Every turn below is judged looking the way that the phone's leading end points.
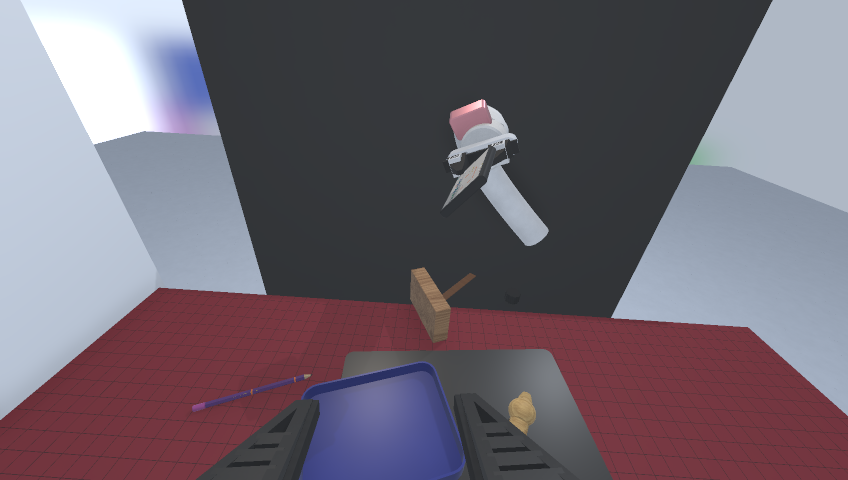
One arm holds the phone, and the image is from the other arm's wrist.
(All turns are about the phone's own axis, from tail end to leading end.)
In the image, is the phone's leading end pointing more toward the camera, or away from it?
toward
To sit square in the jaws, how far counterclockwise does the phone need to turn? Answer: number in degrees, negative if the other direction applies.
28
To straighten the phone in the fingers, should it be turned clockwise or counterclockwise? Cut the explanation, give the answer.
counterclockwise
